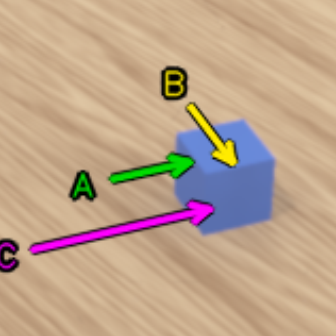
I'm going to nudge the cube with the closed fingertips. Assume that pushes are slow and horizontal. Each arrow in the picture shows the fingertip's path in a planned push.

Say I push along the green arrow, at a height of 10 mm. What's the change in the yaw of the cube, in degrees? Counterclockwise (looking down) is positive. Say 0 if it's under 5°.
-29
